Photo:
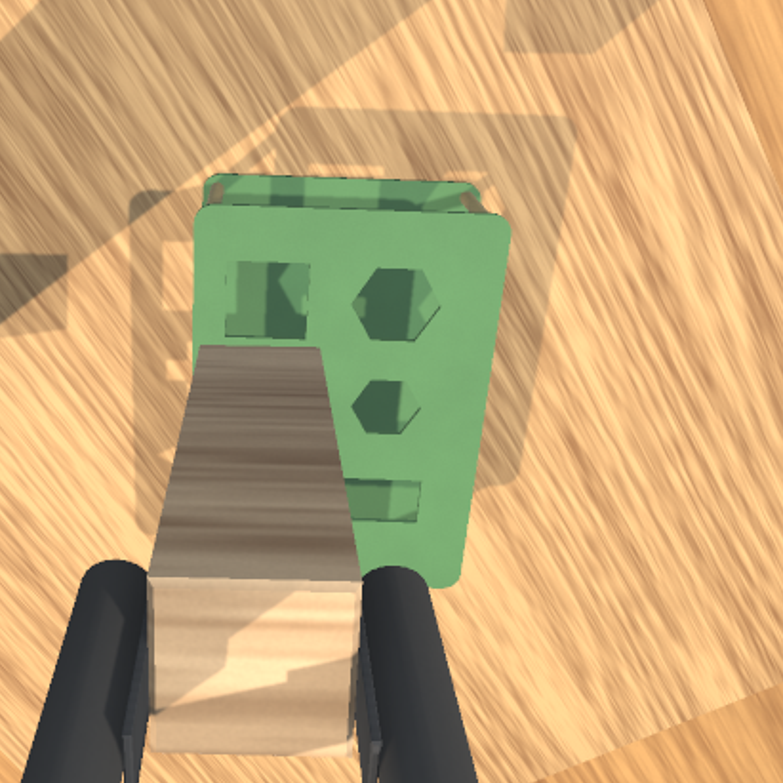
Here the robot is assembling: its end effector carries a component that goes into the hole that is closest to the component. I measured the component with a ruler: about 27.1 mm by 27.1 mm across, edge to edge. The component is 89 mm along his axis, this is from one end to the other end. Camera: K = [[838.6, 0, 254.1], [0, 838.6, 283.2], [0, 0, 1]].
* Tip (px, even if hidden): [258, 400]
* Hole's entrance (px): [266, 300]
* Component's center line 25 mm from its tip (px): [257, 449]
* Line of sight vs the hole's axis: 22°
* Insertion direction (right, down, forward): [0.01, -0.36, 0.93]
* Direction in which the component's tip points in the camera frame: [0.01, -0.26, 0.96]
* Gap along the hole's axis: 88.2 mm
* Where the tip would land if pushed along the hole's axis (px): [261, 269]
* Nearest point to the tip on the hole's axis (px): [266, 441]

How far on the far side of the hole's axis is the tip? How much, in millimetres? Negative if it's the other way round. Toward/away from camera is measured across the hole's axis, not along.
-11.2

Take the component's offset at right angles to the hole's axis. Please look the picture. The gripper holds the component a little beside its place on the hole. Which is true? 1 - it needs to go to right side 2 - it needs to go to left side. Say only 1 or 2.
1

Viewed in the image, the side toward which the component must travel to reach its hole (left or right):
Right

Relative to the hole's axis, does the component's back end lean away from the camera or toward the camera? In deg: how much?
Toward, 6°
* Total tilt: 6°
